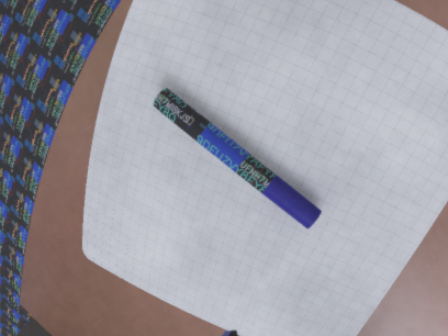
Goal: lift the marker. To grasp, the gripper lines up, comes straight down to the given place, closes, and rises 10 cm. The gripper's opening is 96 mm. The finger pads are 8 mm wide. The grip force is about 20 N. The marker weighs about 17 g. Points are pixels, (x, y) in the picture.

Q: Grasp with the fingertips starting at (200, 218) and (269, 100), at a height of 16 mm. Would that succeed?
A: No.
